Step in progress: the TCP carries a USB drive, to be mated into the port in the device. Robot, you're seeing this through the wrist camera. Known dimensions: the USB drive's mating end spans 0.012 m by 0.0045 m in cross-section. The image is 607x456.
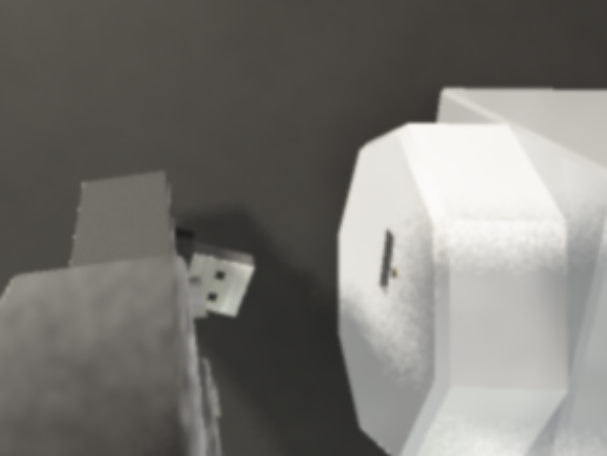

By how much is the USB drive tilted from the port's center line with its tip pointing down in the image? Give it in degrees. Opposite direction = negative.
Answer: 13

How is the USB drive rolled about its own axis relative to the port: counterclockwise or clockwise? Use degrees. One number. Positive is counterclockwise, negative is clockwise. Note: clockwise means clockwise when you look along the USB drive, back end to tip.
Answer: -10

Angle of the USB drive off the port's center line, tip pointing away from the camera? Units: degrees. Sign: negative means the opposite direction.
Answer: 5

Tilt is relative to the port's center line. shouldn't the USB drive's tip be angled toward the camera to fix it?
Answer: yes

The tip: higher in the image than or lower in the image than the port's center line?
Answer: Lower

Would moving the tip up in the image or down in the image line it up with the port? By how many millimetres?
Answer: Up, 5.3 mm

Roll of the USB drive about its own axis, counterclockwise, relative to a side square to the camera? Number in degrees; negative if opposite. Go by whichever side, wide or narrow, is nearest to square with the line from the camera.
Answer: -33

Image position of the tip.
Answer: (244, 286)

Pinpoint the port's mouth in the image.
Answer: (386, 261)

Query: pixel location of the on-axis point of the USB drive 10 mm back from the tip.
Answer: (194, 274)

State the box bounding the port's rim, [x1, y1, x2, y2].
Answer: [379, 226, 394, 297]

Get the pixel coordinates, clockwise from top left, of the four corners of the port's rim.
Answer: (386, 226), (394, 236), (386, 297), (379, 285)

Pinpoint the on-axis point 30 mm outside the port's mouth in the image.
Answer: (232, 259)

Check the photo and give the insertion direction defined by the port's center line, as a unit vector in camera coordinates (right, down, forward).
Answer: [1.00, 0.02, -0.03]

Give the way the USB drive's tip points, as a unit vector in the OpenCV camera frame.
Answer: [0.97, 0.24, 0.04]

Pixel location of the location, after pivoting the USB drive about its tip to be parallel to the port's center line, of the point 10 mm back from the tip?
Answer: (192, 285)

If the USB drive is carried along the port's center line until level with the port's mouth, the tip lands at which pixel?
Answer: (387, 289)
